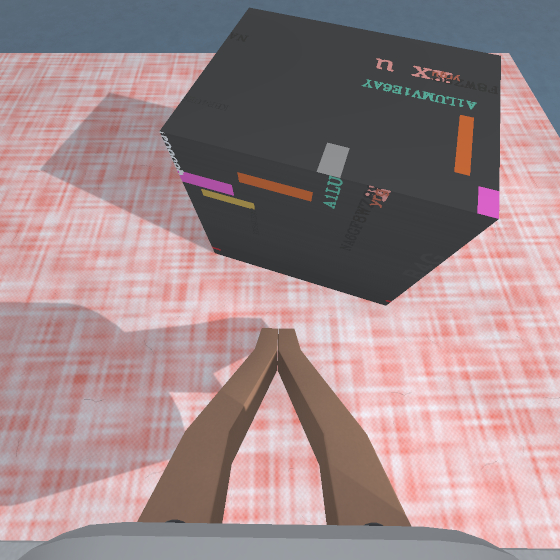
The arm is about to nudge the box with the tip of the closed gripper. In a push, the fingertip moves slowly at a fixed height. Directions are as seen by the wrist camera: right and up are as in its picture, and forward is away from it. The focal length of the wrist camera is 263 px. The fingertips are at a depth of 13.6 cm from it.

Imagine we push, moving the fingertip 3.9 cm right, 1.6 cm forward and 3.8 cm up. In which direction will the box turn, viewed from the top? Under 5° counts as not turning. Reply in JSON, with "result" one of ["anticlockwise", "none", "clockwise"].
{"result": "anticlockwise"}

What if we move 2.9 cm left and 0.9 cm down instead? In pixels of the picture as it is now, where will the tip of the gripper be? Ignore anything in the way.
(221, 355)
